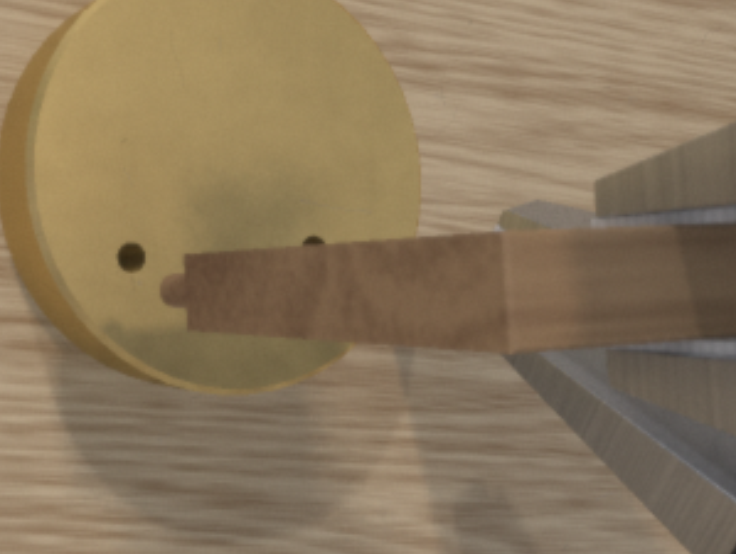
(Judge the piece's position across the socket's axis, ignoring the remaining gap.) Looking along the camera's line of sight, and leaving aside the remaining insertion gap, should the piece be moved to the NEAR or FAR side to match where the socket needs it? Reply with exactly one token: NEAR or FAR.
FAR
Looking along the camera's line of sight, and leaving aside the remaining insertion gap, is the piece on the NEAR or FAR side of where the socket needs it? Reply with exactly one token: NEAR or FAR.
NEAR
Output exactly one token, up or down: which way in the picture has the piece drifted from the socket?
down
